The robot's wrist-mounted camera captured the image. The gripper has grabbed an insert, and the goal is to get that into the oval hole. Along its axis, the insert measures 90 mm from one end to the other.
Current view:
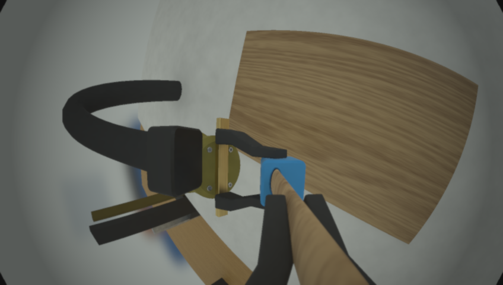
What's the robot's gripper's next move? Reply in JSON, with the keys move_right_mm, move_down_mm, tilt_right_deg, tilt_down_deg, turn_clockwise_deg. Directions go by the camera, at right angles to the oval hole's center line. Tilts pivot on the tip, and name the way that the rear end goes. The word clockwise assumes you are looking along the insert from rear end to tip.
{"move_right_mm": -0.1, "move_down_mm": 0.0, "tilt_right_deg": 0, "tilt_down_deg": 0, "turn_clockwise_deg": 0}
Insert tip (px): (276, 182)
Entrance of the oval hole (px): (275, 182)
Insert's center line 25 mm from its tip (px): (282, 195)
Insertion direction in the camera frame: [0.03, 0.01, 1.00]
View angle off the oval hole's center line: 14 deg
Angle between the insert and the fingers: 30 deg
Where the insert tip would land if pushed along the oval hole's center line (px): (275, 182)
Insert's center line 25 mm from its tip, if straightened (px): (282, 195)
